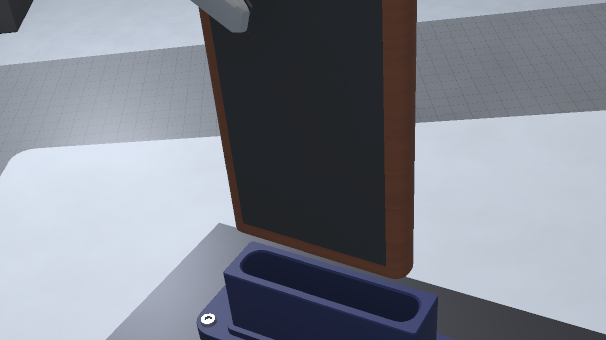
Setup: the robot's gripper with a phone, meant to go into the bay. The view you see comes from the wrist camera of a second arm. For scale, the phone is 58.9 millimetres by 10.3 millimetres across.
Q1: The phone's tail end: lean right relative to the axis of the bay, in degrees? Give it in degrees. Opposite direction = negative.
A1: 0
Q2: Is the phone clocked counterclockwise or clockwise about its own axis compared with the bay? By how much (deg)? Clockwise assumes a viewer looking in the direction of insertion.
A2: Clockwise, 1°
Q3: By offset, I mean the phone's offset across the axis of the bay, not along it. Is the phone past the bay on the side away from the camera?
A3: Yes
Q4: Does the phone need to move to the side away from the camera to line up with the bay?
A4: No
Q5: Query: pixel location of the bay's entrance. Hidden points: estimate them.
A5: (326, 283)
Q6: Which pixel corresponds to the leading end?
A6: (320, 247)
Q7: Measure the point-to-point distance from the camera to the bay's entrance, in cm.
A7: 24.4 cm
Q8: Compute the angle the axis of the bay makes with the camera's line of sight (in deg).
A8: 48°
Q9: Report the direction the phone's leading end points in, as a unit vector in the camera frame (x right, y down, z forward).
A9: [0.08, 0.76, 0.65]
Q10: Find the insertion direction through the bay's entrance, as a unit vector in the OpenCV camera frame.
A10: [0.08, 0.76, 0.65]
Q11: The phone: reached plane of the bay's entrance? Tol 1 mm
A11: No
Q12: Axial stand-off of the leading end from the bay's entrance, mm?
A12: 12.5 mm
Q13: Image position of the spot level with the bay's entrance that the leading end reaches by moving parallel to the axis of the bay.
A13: (323, 277)
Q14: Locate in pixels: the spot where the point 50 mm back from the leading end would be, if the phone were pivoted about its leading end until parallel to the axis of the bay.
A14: (308, 99)
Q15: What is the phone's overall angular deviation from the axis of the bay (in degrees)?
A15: 0°
